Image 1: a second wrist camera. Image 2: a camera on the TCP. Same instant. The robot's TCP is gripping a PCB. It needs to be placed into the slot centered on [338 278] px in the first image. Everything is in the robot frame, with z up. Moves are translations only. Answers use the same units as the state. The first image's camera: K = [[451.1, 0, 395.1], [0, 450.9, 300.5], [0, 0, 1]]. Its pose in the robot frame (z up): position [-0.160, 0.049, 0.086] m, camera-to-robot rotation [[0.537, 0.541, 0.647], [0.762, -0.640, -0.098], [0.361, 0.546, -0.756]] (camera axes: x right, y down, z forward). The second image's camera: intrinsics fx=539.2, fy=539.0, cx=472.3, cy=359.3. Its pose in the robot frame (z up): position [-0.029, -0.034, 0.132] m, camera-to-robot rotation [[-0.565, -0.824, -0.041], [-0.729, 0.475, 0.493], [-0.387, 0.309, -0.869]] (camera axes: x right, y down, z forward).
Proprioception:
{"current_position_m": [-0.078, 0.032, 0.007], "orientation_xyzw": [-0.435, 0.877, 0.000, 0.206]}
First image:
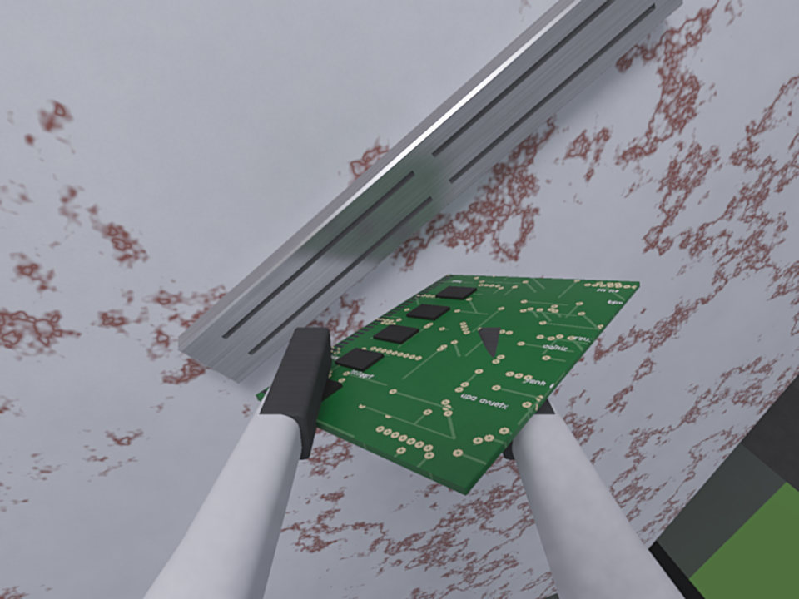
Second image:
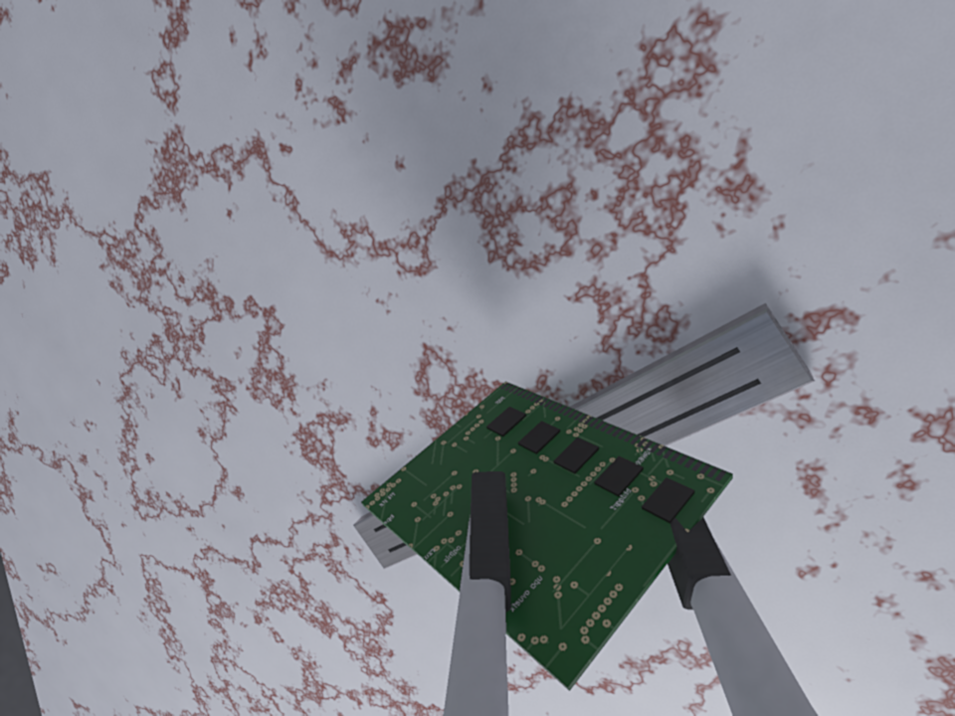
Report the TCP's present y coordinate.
0.032

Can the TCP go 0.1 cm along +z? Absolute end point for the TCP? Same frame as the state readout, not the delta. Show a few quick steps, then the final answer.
Now at [-0.078, 0.032, 0.007]
Move by [0.000, 0.000, 0.001]
x: -0.078 + 0.000 = -0.078
y: 0.032 + 0.000 = 0.032
z: 0.007 + 0.001 = 0.008
Answer: [-0.078, 0.032, 0.008]
